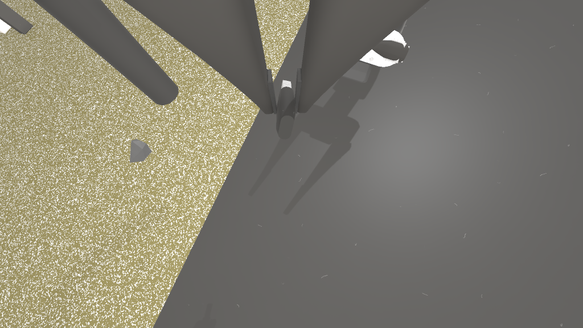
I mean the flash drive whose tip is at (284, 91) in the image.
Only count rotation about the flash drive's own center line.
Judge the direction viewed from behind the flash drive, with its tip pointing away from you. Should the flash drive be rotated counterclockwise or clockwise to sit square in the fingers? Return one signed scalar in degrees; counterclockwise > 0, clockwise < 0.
12
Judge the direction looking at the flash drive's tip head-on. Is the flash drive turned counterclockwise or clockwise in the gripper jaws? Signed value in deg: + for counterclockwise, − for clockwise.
12
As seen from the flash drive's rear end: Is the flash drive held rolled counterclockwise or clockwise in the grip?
clockwise
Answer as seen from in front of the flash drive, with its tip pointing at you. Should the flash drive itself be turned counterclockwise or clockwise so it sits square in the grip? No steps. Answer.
clockwise
